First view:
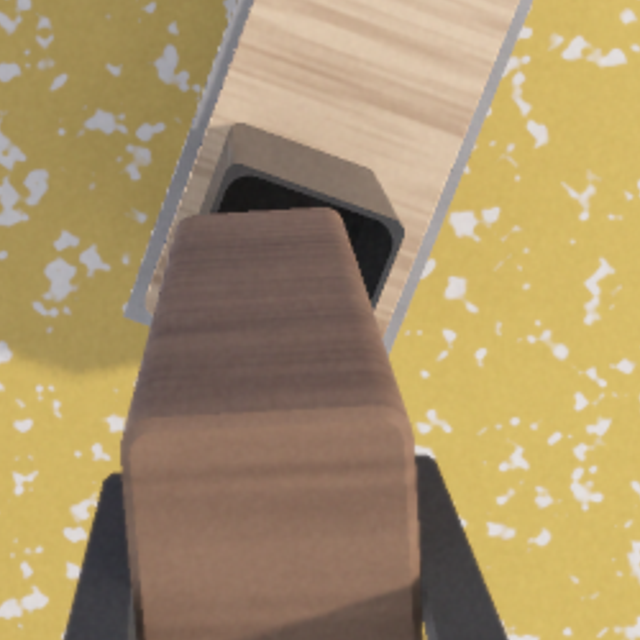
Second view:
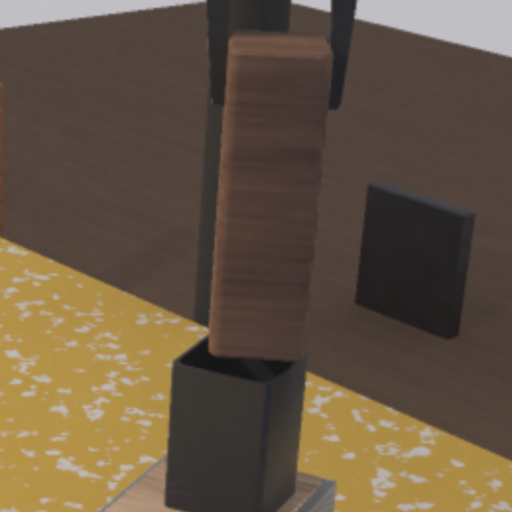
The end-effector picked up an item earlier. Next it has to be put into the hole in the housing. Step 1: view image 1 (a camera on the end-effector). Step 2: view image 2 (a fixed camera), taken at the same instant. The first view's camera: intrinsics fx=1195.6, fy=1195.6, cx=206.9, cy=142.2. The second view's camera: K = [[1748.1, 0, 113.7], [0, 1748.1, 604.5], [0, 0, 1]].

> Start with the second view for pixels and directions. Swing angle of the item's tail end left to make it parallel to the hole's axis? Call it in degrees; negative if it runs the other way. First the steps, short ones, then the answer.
Tip at (255, 343)
50 mm back along its center line: (267, 200)
If it were straight, that would be at (267, 200)
The difference has a component of 0.0 px right
At about 3.04 px/mm, that's 0.0 / 3.04 = 0.0 mm
Its tail end leans asin(0.0 / 50) = 0° that way
Final answer: 0
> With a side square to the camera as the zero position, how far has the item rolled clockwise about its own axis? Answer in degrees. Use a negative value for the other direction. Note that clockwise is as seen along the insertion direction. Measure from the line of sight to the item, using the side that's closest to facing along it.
-3
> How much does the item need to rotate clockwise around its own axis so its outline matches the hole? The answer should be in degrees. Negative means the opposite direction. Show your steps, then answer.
Across its tip, its midline runs from (212, 341) to (298, 345)
Matched to the hole, that would run from (216, 335) to (296, 351)
So it's rolled about 24° counterclockwise
Final answer: 24
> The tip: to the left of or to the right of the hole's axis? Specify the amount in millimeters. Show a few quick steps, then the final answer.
Tip at (255, 343), hole at (241, 357)
Gap along the axis ≈ 5.0 mm
Pushed straight in, it lands at (254, 357)
Its miss has a component of 13.4 px right
Scale that way ≈ 2.9 px/mm
Offset = 13.4 / 2.9 = 4.6 mm
Final answer: right, 4.6 mm
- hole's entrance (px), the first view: (286, 279)
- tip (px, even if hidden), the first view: (263, 291)
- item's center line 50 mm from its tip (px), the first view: (266, 385)
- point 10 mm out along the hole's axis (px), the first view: (287, 293)
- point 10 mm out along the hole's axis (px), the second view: (243, 329)
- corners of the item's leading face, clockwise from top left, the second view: (212, 325), (297, 330), (300, 361), (212, 357)
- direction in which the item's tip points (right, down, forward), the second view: [-0.04, 0.87, 0.50]
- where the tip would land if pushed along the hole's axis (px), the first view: (262, 283)
